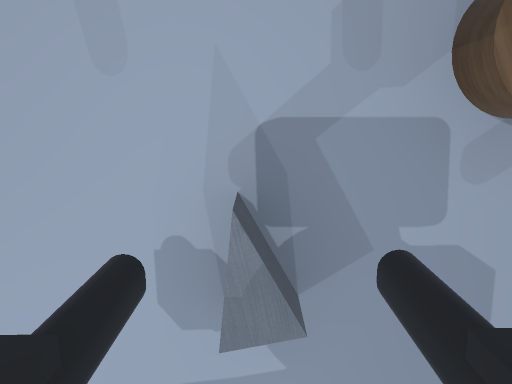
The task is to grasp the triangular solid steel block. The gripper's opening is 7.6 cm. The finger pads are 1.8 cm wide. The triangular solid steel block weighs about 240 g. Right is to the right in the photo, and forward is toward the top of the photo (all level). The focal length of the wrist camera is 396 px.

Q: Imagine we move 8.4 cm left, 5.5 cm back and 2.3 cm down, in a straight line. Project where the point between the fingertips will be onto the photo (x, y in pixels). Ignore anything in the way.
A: (57, 379)

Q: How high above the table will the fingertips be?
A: 2.2 cm

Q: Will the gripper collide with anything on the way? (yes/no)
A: yes
